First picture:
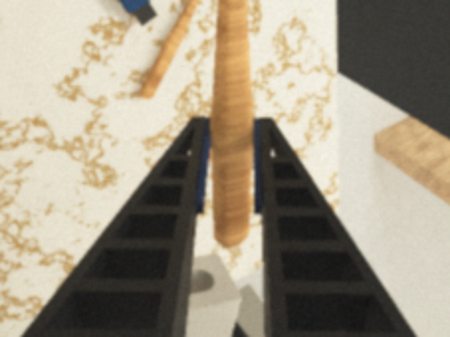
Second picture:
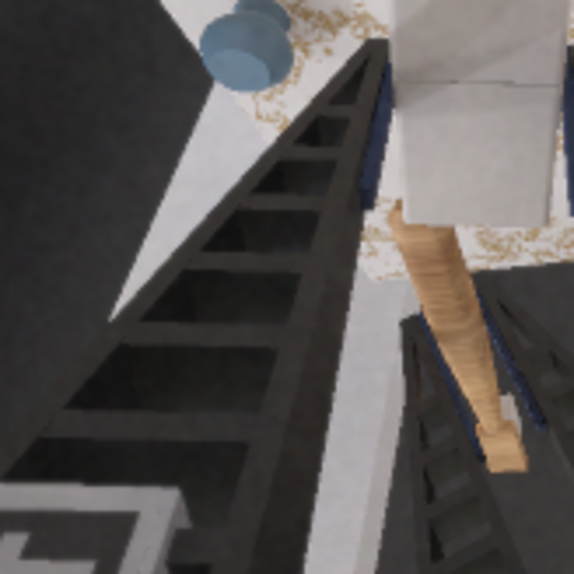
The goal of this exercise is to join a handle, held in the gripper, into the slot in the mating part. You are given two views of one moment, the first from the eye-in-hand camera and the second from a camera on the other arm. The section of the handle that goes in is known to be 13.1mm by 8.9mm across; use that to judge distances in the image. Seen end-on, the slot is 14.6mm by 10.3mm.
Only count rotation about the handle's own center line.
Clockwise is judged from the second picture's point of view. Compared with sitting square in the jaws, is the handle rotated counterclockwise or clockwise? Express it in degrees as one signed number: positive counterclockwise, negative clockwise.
-24
